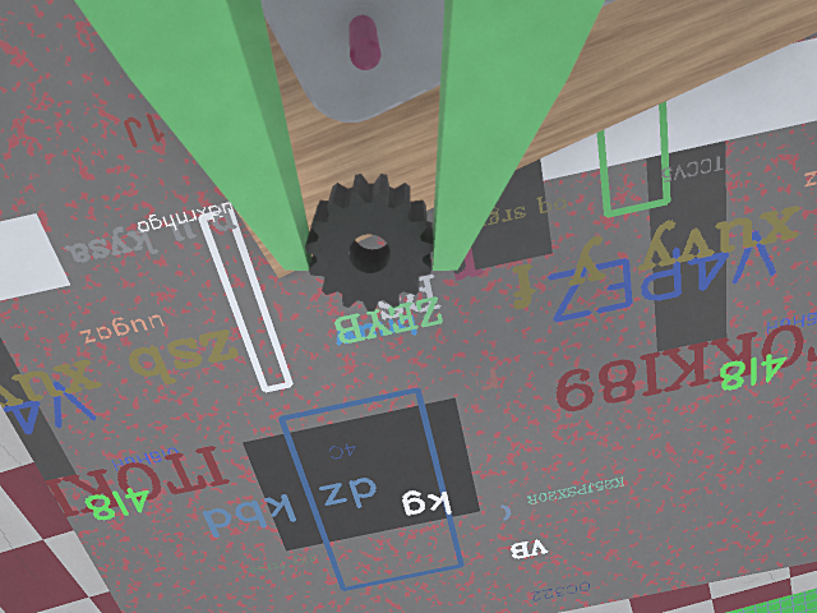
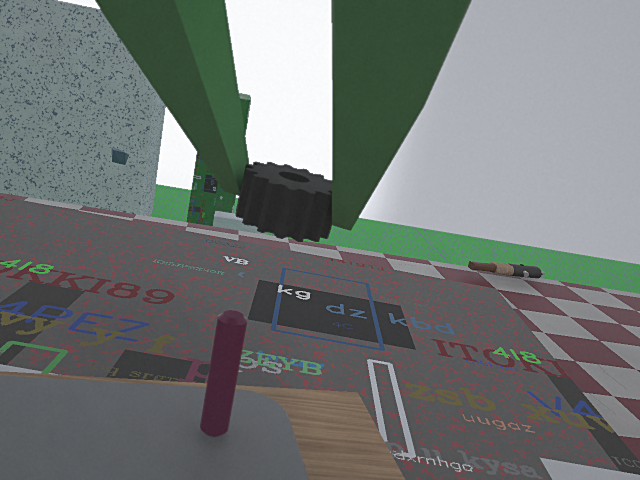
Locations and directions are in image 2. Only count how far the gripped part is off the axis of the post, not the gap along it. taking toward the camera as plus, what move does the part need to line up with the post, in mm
+26.3 mm
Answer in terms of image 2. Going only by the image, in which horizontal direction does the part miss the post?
Rightward
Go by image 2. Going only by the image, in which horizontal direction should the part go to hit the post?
Leftward
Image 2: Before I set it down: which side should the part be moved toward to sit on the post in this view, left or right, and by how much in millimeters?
Left, 6.3 millimeters
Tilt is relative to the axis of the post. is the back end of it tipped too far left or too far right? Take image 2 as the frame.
right
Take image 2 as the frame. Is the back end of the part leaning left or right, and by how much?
Right, 3.1°
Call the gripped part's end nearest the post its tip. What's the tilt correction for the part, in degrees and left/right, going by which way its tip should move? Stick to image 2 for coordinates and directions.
3.1° right
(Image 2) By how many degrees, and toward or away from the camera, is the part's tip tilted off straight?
4.4 degrees, away from the camera.
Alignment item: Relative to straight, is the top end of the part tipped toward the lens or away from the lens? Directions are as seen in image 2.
The top end is tipped 4.4° toward the lens.
